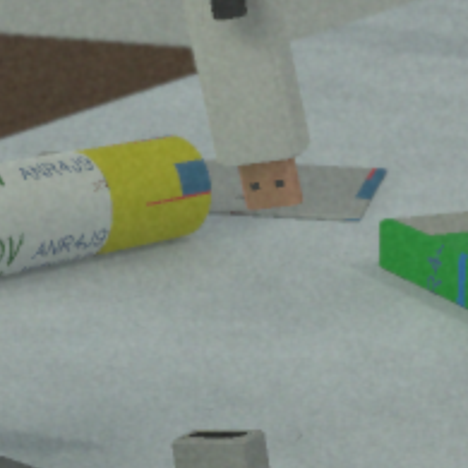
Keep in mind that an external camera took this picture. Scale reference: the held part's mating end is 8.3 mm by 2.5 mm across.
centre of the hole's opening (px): (217, 434)
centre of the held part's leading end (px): (275, 205)
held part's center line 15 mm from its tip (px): (252, 100)
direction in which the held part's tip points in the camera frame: [0.20, 0.97, 0.14]
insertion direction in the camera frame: [0.14, 0.99, 0.03]
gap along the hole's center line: 25.8 mm
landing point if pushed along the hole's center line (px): (301, 390)
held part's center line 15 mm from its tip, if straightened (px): (260, 97)
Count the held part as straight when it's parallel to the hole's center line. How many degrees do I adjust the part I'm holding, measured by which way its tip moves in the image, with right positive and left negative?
-4°
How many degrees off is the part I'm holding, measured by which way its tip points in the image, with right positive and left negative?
4°
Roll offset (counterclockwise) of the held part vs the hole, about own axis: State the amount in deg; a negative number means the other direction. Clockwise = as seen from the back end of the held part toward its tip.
+10
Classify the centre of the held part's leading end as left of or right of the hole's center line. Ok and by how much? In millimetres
11.8 mm right
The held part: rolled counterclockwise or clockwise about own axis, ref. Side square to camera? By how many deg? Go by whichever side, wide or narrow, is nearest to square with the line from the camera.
23° clockwise
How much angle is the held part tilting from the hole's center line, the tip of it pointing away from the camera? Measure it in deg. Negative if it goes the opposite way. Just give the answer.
+6
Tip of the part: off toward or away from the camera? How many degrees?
Away, 6°
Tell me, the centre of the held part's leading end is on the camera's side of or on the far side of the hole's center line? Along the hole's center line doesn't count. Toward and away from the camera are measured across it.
far side
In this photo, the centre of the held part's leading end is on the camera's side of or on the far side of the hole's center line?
far side
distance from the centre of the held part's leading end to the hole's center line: 22.0 mm
